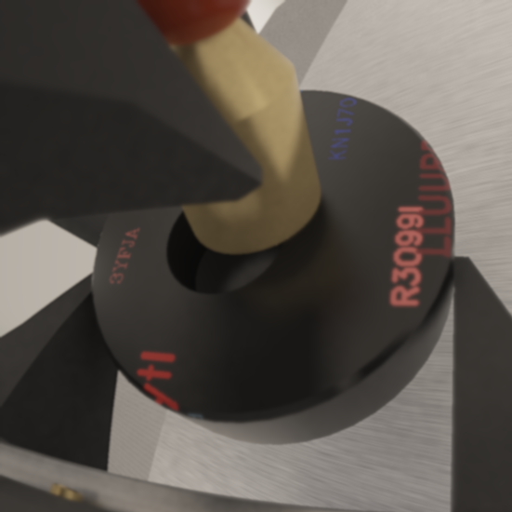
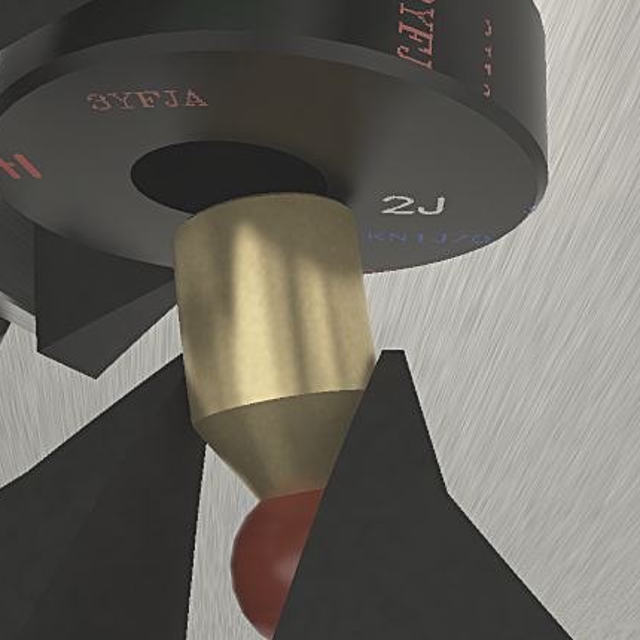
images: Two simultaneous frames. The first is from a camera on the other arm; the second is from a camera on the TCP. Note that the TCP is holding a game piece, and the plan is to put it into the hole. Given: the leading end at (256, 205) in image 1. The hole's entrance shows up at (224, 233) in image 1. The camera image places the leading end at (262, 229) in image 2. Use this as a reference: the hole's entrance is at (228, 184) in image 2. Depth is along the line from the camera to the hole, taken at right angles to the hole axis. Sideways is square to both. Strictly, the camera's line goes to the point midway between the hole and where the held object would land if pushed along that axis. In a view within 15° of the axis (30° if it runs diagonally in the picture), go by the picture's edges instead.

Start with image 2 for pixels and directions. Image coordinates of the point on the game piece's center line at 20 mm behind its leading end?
(284, 389)

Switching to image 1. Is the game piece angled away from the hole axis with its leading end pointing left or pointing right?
left

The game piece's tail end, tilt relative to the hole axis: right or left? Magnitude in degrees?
7° right

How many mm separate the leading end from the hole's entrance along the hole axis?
3.2 mm

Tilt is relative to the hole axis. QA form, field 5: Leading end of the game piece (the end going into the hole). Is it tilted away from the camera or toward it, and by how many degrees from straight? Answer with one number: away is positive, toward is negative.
-9°

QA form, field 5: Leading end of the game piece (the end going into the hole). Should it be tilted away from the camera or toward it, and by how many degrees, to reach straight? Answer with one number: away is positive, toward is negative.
9°

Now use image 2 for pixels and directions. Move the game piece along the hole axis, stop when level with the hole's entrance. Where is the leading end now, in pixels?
(264, 204)

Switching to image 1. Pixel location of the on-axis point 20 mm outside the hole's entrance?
(176, 157)

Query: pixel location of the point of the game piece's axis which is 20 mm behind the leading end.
(222, 104)

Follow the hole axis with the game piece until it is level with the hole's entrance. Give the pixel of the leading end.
(261, 216)

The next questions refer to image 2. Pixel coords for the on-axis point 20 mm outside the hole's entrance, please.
(214, 354)
